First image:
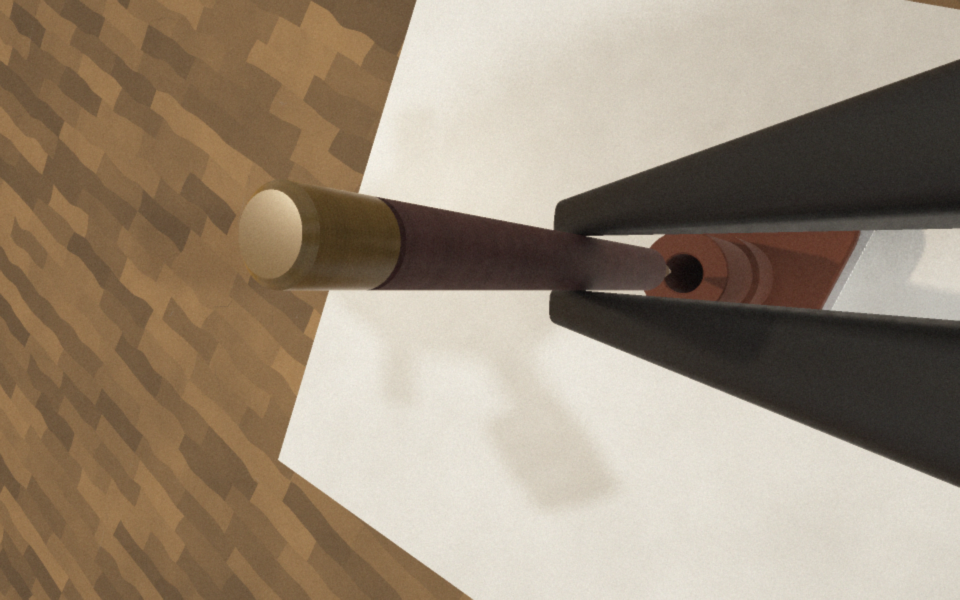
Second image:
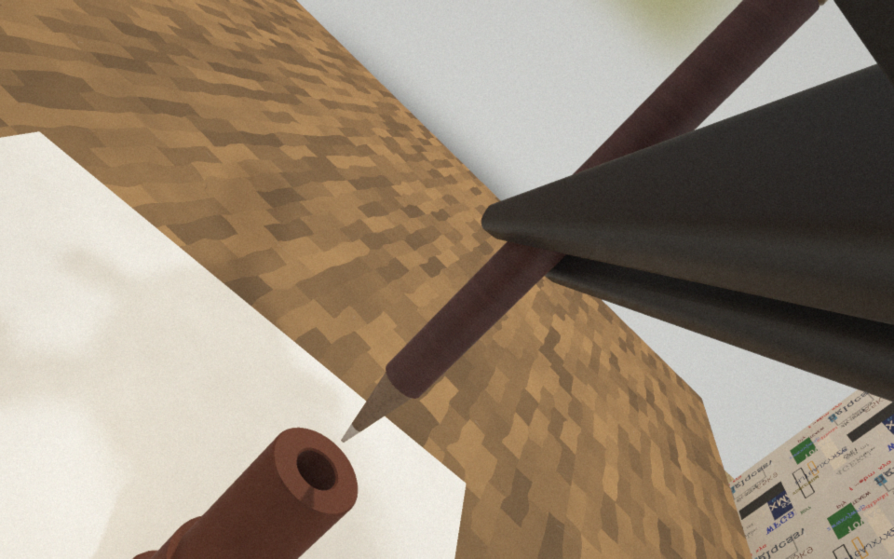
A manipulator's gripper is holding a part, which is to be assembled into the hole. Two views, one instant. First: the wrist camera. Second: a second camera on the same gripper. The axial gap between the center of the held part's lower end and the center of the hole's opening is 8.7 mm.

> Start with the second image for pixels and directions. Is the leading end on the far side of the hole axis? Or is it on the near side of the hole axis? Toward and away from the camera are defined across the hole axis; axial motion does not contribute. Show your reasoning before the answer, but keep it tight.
The second image: leading end at [342, 440], hole at [317, 468]
The first image: leading end at [669, 271], hole at [683, 273]
Let g be the gap along the axis, d the offset away from the second image's camera, and s the offset downward in the second image
s ≈ -0.5 mm
In the second image it looks 7.7 mm out along the axis: 0.79 g + 0.62 d = 7.7
In the first image it looks 3.4 mm out along the axis: 0.23 g + 0.86 d - 0.46 s = 3.4
Solving: g = 8.7 mm, d = 1.4 mm
Final answer: Far side
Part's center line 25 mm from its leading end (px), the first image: [639, 268]
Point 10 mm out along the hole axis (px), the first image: [673, 272]
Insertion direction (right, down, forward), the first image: [0.49, -0.02, 0.87]
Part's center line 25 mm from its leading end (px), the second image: [417, 366]
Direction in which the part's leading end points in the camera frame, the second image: [-0.66, 0.68, 0.32]
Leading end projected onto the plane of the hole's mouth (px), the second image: [318, 464]
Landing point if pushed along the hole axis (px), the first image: [677, 272]

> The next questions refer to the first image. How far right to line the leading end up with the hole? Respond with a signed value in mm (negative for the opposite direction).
1.4

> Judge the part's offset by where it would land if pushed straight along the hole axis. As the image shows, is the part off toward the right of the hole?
No
